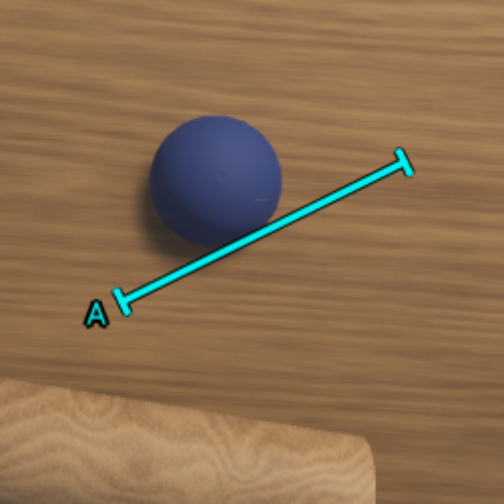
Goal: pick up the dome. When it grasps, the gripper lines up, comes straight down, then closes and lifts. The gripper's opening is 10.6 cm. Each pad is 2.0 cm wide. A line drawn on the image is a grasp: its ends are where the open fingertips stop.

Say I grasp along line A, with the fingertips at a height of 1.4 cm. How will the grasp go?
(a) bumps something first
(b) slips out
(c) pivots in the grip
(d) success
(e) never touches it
b
